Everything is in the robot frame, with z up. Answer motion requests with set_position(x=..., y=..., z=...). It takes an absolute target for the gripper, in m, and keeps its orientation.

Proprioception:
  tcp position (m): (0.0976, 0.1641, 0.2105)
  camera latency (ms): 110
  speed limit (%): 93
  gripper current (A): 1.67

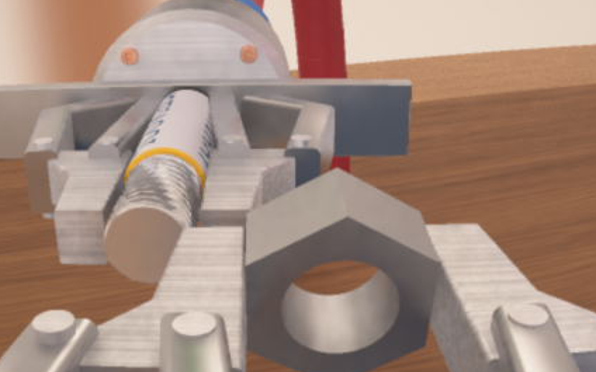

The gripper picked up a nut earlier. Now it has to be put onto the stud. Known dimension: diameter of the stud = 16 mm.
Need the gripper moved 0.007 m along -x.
set_position(x=0.0906, y=0.1641, z=0.2105)
